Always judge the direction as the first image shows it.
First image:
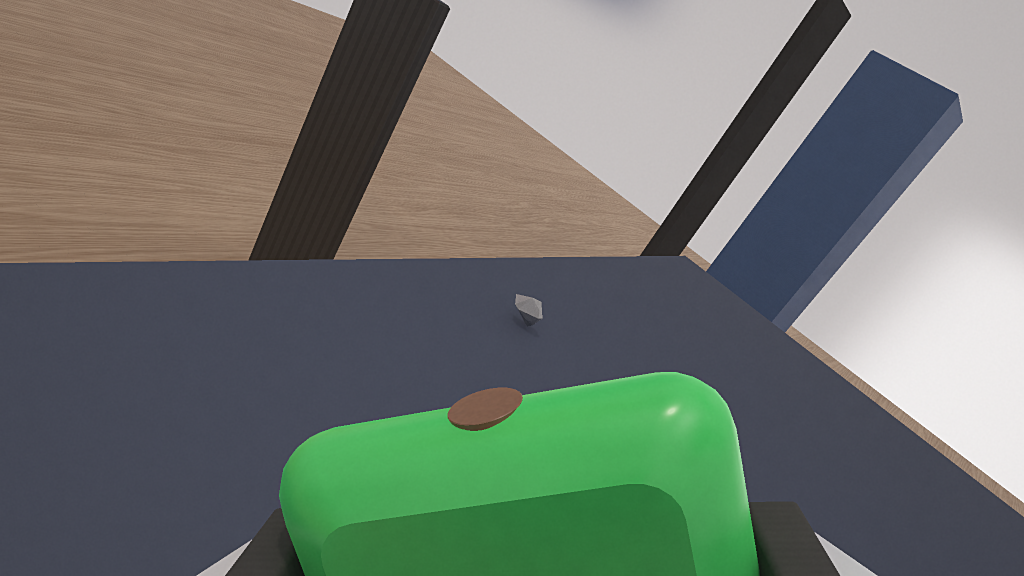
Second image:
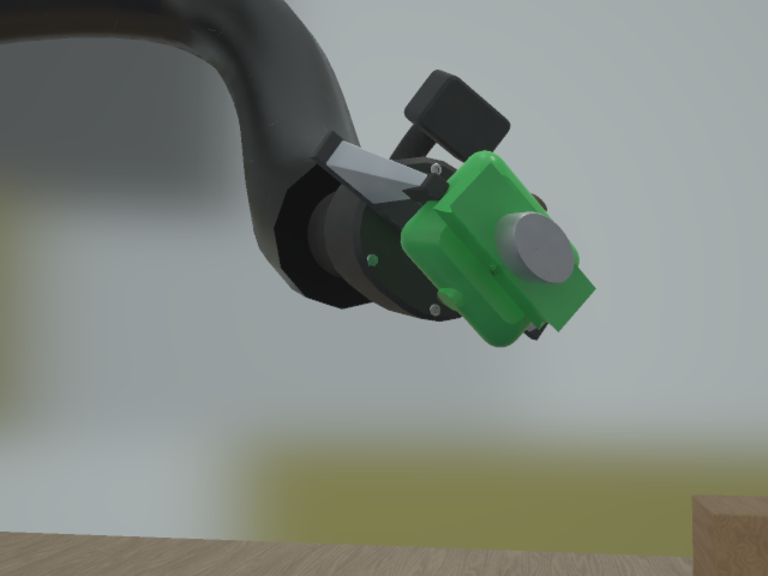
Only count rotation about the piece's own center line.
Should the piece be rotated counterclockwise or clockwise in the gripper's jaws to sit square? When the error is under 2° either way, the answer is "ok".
clockwise

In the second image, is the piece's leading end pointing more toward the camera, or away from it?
toward
